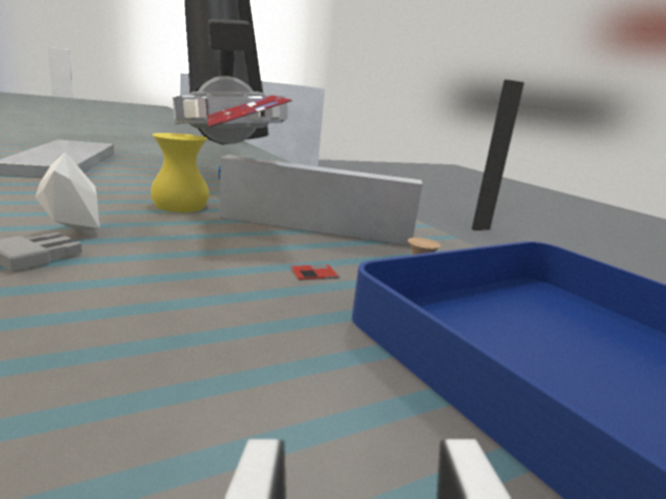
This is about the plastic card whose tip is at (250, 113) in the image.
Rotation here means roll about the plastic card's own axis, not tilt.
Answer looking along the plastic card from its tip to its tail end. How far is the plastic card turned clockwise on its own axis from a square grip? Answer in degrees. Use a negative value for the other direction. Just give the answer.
-16.7

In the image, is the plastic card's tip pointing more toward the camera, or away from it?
Toward

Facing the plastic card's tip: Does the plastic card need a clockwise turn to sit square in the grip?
Yes
